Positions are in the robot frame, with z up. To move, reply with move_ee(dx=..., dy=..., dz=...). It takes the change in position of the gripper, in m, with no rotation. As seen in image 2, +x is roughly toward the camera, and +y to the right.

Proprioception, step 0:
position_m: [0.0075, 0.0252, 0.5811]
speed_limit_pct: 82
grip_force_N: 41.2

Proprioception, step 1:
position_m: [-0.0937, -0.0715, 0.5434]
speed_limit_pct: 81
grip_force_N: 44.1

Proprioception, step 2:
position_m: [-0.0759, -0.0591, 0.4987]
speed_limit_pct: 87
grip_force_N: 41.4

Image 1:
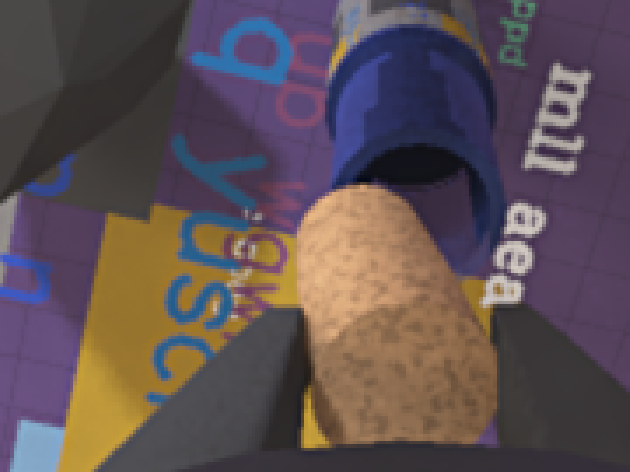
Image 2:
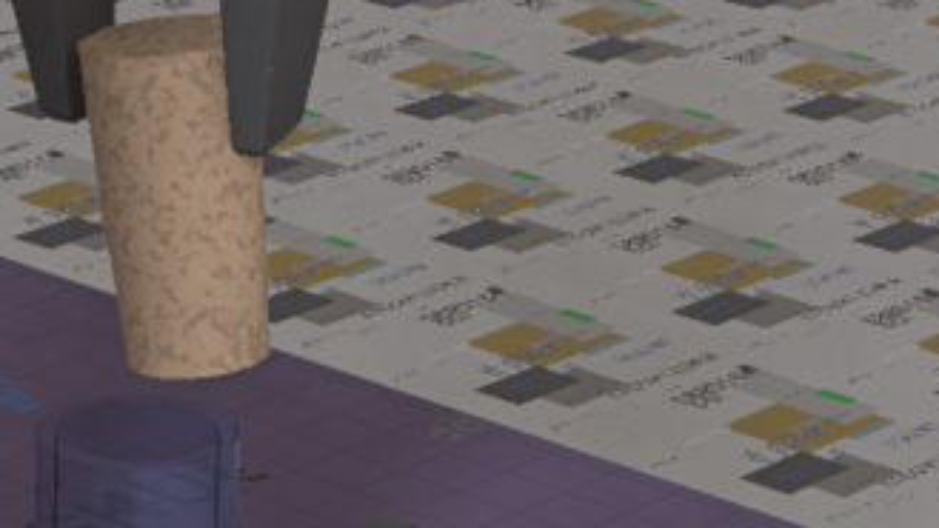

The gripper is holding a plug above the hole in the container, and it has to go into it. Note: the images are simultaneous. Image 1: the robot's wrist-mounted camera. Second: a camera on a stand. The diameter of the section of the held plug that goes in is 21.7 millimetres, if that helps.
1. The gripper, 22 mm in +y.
move_ee(dx=0.0000, dy=0.0220, dz=0.0000)

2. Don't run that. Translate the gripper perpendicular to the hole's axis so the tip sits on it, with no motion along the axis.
move_ee(dx=-0.0042, dy=-0.0078, dz=0.0000)

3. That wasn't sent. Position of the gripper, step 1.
[-0.0937, -0.0715, 0.5434]
